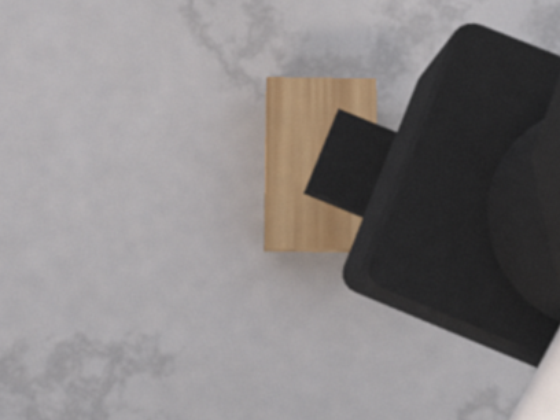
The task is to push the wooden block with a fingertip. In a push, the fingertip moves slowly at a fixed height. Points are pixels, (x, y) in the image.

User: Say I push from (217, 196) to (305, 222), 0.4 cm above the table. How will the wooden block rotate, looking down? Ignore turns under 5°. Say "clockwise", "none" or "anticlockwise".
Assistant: anticlockwise
